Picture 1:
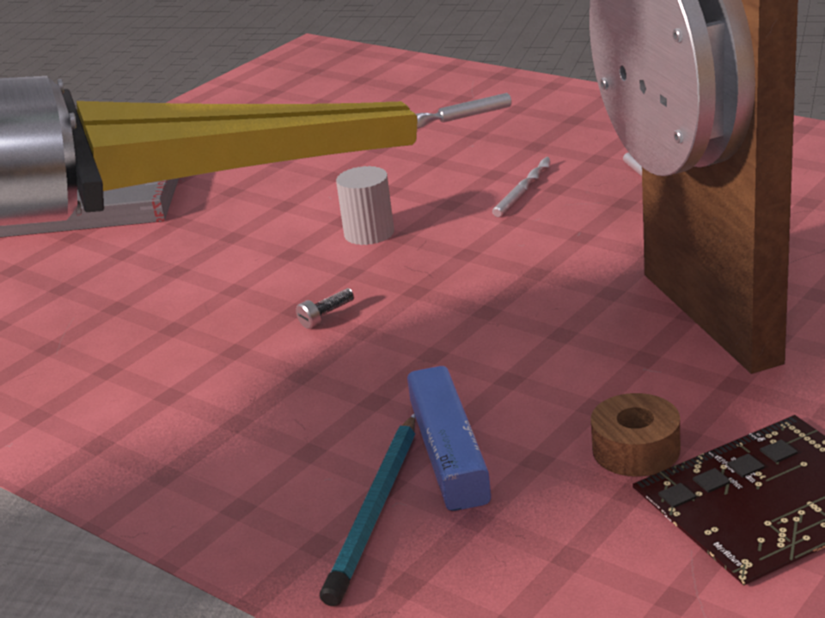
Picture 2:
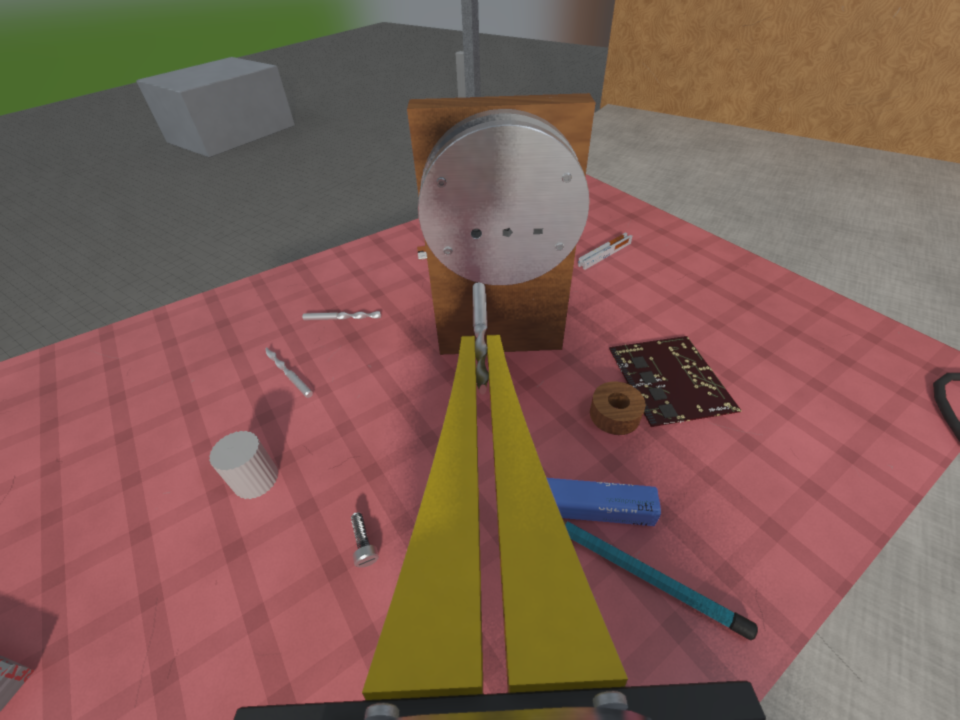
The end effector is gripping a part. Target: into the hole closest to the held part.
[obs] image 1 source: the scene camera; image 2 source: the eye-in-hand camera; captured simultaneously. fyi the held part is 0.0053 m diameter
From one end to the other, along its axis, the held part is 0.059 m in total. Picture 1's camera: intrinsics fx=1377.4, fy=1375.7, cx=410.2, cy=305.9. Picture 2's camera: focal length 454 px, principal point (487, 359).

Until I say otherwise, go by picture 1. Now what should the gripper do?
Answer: It's lined up and straight, so guide it straight in.
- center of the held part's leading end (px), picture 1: (509, 99)
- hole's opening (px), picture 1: (622, 73)
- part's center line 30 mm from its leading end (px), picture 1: (430, 118)
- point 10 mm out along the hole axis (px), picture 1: (598, 78)
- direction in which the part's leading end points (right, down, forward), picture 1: [0.94, -0.25, 0.23]
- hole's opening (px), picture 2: (476, 233)
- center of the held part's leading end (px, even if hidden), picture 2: (478, 286)
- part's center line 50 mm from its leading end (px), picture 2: (482, 370)
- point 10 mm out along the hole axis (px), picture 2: (476, 244)
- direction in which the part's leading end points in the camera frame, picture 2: [-0.04, -0.71, 0.70]
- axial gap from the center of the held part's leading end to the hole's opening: 45 mm
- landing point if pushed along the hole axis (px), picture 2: (476, 233)
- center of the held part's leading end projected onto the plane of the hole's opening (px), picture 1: (623, 73)
